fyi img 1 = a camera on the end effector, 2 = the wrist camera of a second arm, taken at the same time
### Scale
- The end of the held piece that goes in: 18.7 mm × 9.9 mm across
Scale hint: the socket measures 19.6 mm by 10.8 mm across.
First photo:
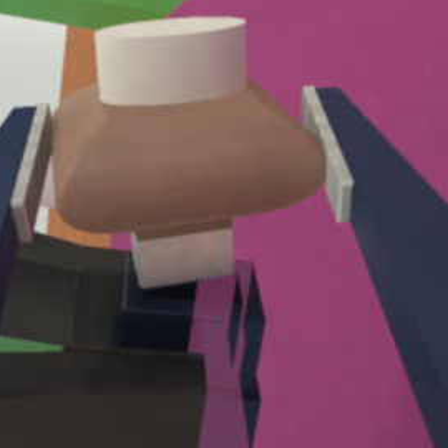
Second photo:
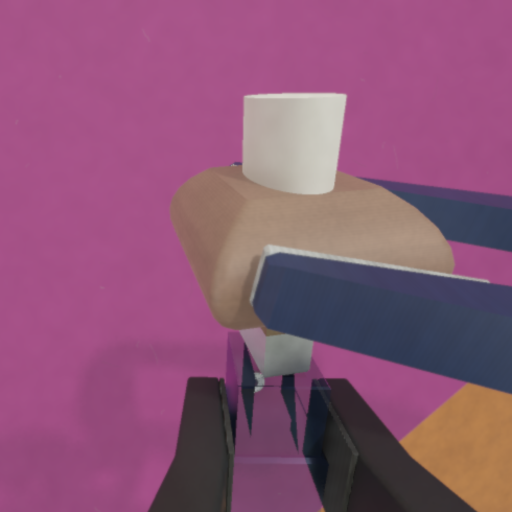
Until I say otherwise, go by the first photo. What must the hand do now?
Swing the held piece's tail end 8.7 degrees right, pivoting on its tip. Twist it 10.0 degrees clockwise, as seen from its tail end. Move the held piece 2.5 mm right and 0.8 mm towards the camera. Then slide it straight in.
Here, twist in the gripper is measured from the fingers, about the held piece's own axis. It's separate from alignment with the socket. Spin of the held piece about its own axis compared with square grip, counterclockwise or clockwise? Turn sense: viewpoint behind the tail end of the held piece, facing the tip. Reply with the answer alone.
Counterclockwise
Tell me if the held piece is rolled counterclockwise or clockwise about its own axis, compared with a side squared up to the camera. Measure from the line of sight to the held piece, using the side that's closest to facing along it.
Counterclockwise
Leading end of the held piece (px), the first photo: [182, 268]
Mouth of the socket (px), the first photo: [192, 283]
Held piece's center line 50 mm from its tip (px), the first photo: [171, 30]
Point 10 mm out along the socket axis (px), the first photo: [198, 241]
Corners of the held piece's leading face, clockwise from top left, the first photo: [135, 262], [218, 250], [230, 275], [142, 289]
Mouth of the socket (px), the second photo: [272, 355]
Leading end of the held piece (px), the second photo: [270, 350]
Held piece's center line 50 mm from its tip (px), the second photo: [288, 99]
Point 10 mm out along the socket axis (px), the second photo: [276, 316]
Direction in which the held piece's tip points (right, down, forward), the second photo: [0.05, 0.86, 0.50]
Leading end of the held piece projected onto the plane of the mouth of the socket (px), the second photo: [269, 360]
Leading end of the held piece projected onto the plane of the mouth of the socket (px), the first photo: [180, 279]
